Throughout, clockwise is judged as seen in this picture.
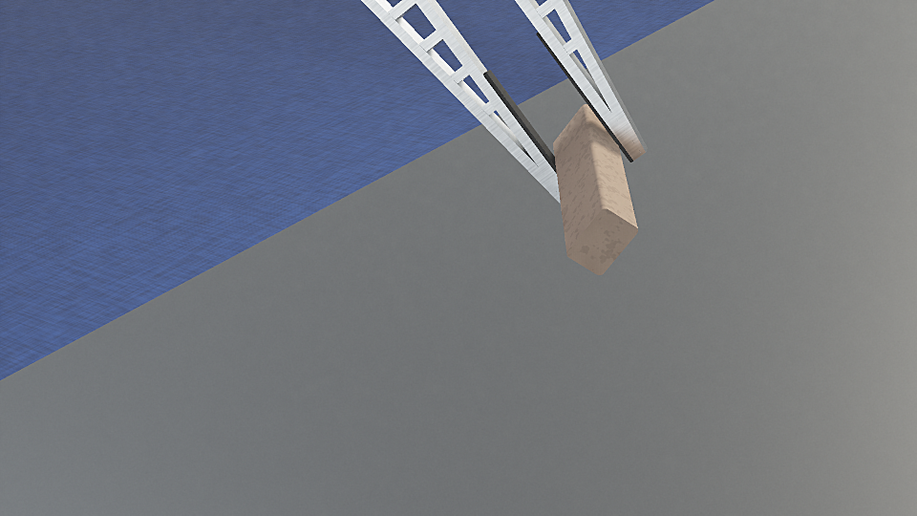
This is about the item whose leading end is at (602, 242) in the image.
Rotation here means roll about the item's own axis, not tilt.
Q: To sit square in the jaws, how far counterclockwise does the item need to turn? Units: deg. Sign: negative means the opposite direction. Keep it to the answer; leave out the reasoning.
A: -16

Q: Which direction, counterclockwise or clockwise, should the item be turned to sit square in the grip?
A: clockwise
